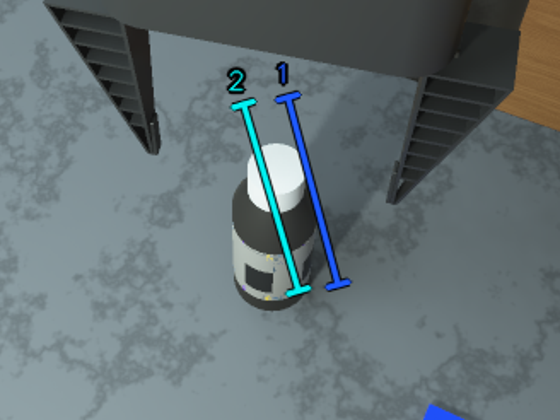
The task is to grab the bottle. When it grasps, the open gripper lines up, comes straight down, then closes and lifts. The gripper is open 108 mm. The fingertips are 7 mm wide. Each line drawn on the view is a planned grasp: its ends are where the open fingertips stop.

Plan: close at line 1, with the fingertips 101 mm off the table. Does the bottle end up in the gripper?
No.
